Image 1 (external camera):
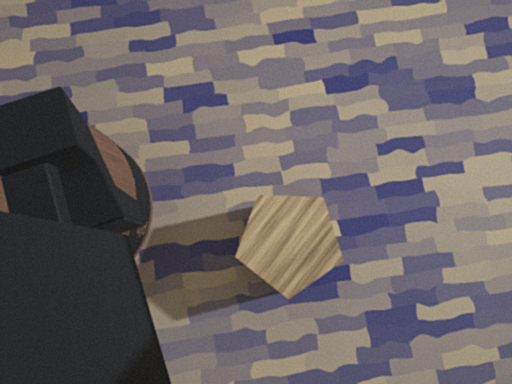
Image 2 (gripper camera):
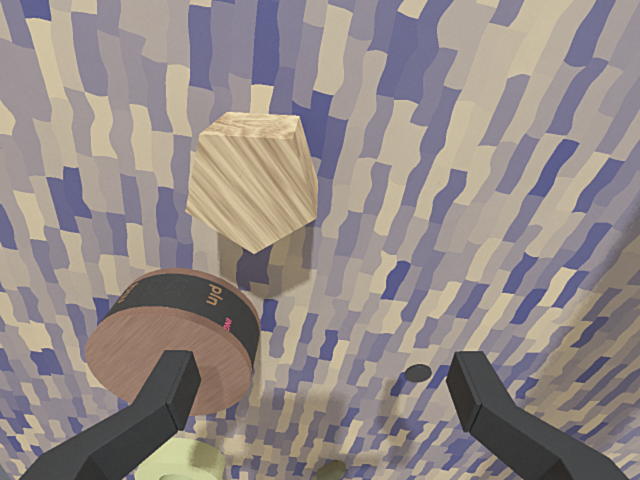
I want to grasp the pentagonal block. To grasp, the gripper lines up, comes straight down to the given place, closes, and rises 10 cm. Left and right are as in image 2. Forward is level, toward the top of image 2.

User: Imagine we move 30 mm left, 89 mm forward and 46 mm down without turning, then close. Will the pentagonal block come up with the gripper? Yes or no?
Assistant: Yes

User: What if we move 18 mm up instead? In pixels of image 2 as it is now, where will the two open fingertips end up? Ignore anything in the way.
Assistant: [181, 408] and [466, 409]

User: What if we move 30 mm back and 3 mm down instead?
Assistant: [213, 401] and [433, 402]

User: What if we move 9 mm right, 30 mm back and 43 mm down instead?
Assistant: [249, 333] and [429, 334]
